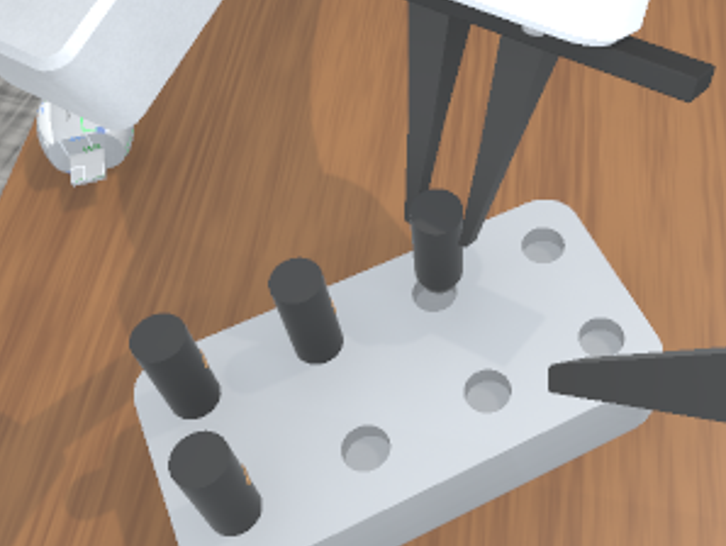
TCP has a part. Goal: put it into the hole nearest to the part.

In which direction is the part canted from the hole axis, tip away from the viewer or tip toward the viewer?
Away

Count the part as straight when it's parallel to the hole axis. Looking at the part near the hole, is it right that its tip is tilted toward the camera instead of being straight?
No

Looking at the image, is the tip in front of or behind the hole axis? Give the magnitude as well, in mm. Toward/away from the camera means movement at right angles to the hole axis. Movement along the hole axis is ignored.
Behind, 3.6 mm

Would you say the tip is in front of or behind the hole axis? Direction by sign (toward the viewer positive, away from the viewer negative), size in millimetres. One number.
-3.6

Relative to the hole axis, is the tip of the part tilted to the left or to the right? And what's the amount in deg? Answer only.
Left, 2.8°

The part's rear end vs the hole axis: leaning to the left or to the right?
Right
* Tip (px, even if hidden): (439, 279)
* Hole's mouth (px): (434, 292)
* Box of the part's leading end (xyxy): [424, 266, 454, 293]
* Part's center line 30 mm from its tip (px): (437, 230)
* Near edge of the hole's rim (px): (437, 311)
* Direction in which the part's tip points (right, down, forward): [-0.06, 0.49, 0.87]
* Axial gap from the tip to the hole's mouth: 0.7 mm
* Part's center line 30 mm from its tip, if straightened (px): (430, 220)
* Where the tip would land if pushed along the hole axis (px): (439, 281)
